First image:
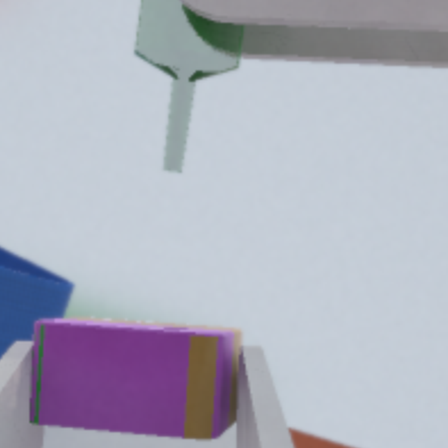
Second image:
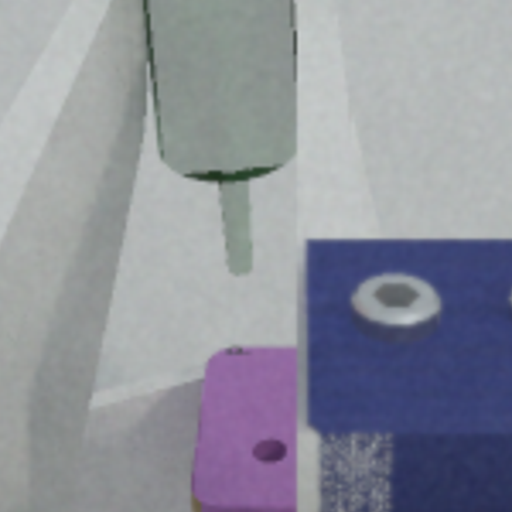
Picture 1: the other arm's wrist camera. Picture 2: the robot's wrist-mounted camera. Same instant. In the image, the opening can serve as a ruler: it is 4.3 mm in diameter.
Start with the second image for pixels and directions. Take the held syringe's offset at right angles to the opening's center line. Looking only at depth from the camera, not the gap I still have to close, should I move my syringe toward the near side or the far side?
Toward the near side.
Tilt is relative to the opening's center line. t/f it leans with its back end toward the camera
true
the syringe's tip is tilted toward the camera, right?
no
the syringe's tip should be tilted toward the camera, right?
yes
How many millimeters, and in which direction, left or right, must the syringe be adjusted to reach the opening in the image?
2.8 mm, right
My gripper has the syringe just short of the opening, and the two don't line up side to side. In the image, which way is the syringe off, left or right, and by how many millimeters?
Left, 2.8 mm
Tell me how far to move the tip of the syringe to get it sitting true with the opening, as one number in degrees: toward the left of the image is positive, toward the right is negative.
2°
